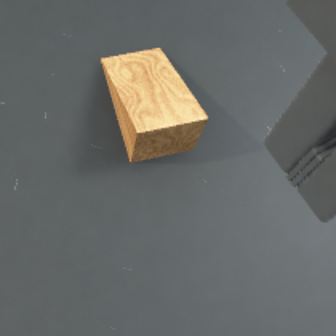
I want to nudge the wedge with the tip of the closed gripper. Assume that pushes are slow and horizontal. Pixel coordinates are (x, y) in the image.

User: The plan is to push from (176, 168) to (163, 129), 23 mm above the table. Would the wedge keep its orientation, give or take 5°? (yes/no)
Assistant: yes
